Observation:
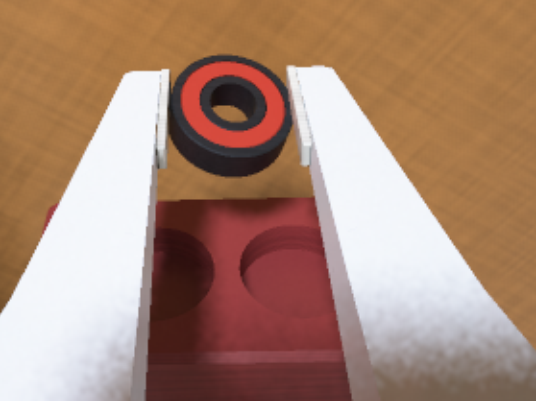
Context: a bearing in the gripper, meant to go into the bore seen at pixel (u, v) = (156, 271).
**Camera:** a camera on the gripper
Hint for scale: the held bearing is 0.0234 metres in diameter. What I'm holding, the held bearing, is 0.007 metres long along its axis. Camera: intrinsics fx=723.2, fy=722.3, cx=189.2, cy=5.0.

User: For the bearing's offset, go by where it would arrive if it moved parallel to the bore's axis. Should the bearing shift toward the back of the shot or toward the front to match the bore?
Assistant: Toward the front

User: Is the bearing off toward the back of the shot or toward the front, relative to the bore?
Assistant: Toward the back

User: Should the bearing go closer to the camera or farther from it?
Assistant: Closer

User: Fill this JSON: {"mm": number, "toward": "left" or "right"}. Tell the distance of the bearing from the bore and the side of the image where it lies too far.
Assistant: {"mm": 15.3, "toward": "right"}

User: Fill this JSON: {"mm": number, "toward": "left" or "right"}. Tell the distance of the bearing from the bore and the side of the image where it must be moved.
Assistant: {"mm": 15.3, "toward": "left"}

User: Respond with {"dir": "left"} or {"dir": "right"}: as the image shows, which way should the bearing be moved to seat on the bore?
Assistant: {"dir": "left"}

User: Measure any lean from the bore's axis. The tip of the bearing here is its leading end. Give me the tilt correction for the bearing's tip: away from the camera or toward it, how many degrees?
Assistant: Toward the camera, 19°

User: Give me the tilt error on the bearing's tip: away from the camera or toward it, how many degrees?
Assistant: Away from the camera, 19°

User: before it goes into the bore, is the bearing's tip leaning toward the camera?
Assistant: no

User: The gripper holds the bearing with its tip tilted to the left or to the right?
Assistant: The tip is tilted to the left.
